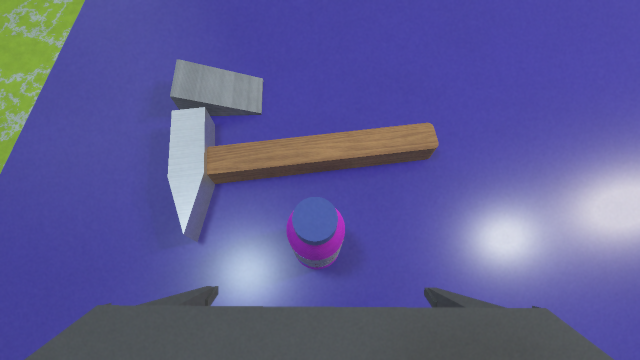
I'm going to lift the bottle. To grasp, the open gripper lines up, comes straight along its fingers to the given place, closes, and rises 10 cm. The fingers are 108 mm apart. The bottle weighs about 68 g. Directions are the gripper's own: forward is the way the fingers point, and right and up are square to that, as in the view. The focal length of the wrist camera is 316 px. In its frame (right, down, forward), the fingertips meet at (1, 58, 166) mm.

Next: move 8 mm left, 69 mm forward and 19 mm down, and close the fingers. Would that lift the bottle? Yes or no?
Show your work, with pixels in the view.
Open fingertips: (238, 269) and (382, 270)
Their height above the table: 28 mm
Way in: clear.
Between the pads: nothing. They close 2 mm to the side of it.
Answer: No

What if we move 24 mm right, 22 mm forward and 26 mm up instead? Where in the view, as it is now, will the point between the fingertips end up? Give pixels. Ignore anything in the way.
(362, 230)

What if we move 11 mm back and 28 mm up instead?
(321, 246)

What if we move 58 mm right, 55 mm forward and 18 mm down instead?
(402, 276)

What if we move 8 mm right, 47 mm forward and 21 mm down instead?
(333, 286)

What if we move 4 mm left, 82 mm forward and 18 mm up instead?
(316, 217)

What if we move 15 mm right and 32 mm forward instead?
(345, 266)

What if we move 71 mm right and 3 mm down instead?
(456, 296)
